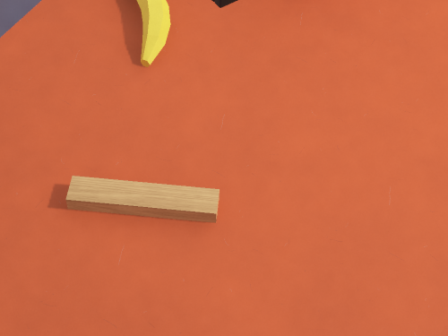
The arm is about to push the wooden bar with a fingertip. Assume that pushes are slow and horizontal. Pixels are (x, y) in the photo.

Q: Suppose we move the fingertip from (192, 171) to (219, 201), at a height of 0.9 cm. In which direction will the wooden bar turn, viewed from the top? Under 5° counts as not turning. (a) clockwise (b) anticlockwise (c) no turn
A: a
